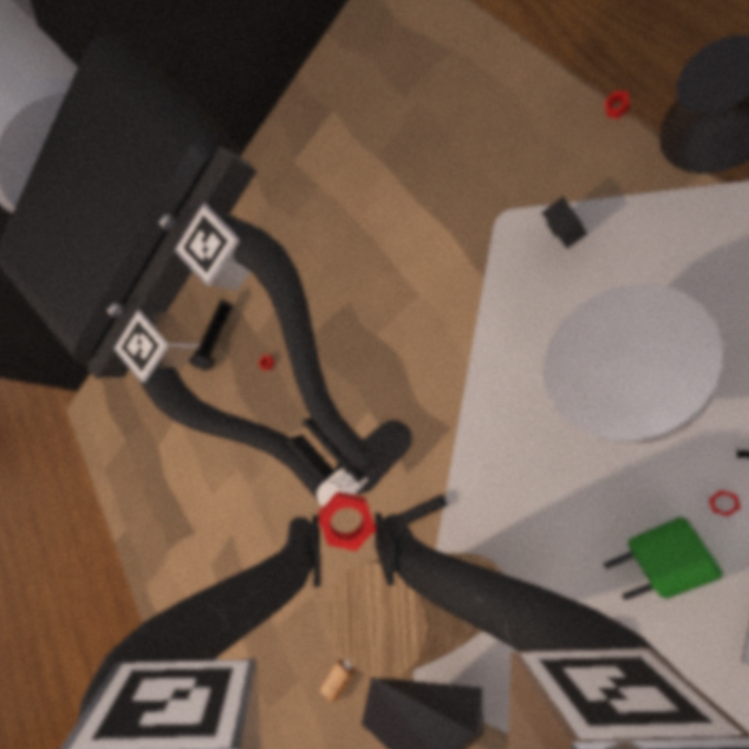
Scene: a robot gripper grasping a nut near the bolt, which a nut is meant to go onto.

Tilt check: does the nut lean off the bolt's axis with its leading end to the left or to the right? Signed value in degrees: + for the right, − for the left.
-21.5
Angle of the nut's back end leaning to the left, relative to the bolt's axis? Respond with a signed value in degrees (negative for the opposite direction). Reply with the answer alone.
-21.5
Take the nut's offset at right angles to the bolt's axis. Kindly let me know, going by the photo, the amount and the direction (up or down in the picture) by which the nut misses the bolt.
Down, 4.0 mm
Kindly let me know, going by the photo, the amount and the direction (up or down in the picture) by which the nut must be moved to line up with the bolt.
Up, 4.0 mm
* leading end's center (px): (345, 516)
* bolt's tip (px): (330, 497)
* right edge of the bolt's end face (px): (343, 498)
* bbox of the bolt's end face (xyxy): [316, 483, 343, 510]
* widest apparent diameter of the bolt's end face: 29 px
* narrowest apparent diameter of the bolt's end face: 25 px
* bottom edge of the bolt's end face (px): (330, 510)
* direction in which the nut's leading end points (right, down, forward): [-0.01, -0.16, 0.99]
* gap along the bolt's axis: 0.25 cm
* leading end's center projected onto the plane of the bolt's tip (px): (348, 513)
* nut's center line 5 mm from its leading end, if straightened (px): (339, 523)
